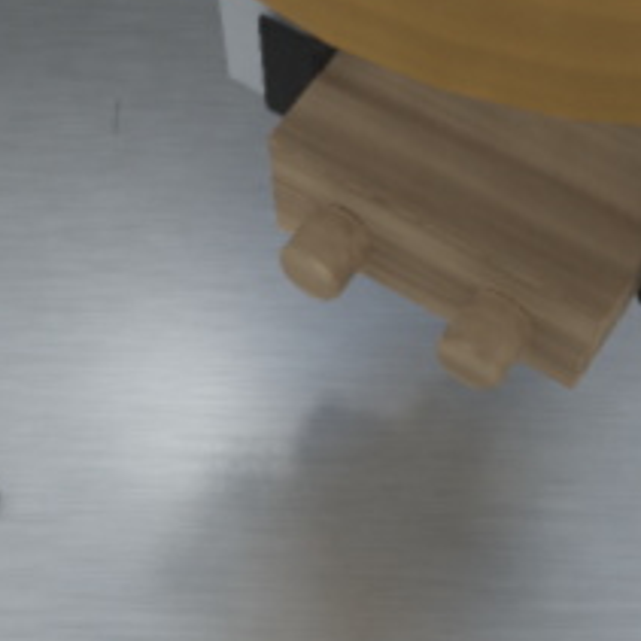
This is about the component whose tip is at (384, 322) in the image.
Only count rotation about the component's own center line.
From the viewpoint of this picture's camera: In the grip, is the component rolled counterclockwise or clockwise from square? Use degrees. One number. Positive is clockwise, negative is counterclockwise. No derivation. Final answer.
-3
